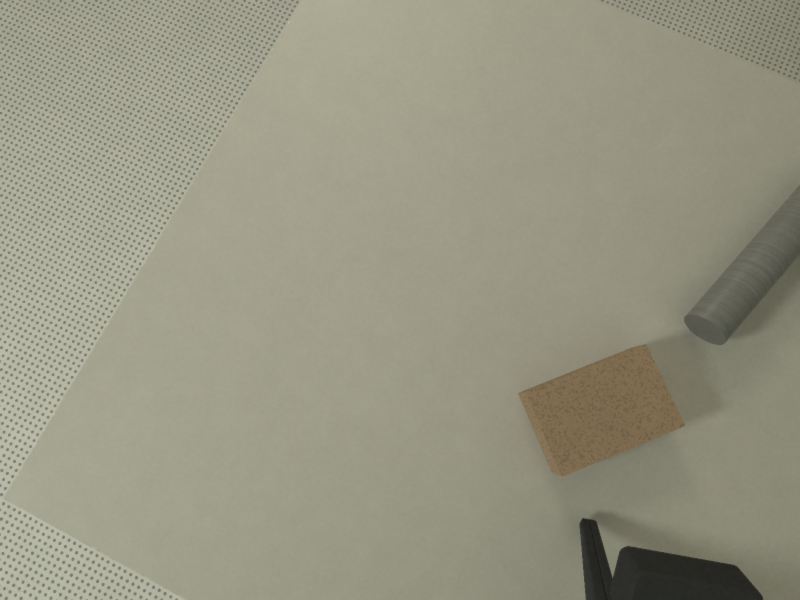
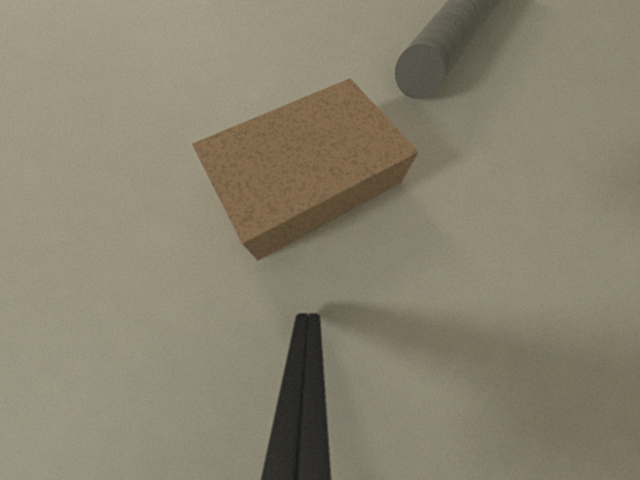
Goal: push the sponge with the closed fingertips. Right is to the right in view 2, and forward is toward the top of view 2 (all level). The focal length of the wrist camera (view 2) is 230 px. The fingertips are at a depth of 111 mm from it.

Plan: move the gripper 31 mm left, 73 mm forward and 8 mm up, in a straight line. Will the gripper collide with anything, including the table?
Yes.

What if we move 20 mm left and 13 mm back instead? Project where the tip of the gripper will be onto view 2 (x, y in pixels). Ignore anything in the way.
[265, 347]

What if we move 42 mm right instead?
[395, 317]
